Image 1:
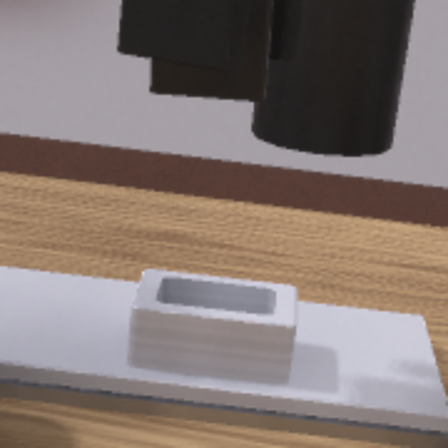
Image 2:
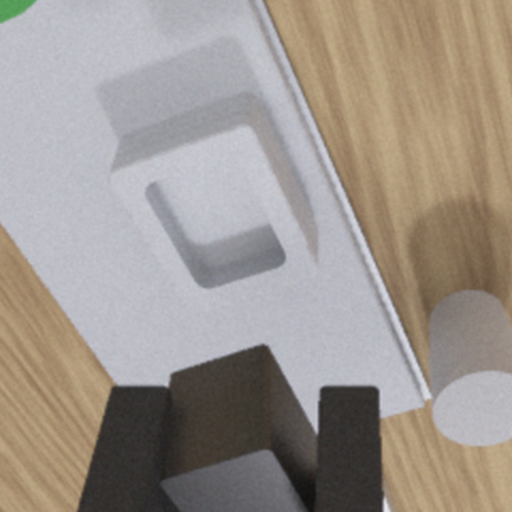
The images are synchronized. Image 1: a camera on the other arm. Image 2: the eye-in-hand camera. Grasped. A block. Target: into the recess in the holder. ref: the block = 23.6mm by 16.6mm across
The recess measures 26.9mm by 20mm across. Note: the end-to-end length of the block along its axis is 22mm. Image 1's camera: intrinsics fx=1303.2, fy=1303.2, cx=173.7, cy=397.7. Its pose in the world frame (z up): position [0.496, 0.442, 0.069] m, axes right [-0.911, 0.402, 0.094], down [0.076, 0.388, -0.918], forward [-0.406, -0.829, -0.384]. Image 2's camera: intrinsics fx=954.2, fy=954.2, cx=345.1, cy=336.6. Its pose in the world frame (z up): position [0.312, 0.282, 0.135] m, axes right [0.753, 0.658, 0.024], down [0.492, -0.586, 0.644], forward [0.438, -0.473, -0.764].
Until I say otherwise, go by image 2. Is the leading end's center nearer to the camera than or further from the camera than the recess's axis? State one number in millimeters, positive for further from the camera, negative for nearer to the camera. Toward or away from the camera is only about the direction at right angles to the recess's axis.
3

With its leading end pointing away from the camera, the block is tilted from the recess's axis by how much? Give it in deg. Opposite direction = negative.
0

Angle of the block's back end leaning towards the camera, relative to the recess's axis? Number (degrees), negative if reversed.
0

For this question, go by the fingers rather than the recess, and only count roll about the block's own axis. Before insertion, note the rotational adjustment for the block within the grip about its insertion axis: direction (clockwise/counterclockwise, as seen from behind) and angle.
Clockwise, 19°

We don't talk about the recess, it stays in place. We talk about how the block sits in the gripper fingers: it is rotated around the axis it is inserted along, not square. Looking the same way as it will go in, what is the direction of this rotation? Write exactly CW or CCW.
CCW

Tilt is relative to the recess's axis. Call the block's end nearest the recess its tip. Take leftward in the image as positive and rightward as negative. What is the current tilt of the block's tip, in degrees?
3°

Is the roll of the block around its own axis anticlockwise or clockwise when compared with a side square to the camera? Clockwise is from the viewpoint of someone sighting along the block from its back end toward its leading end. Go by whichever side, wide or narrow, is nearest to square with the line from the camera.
Anticlockwise

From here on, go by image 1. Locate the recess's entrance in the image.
(217, 295)

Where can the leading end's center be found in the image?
(209, 89)

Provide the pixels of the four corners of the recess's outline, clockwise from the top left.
(162, 275), (276, 289), (275, 316), (154, 302)

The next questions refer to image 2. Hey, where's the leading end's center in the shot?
(246, 407)

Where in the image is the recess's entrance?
(217, 226)

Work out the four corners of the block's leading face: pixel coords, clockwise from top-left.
(166, 373), (266, 341), (320, 439), (228, 466)

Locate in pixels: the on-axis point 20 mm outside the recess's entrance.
(208, 288)

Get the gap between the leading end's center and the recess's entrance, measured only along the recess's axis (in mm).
47 mm

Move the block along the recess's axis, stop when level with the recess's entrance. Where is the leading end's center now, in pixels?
(259, 242)

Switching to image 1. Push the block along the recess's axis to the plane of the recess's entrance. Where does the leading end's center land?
(187, 300)

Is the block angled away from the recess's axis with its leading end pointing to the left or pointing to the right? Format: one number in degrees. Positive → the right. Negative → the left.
2
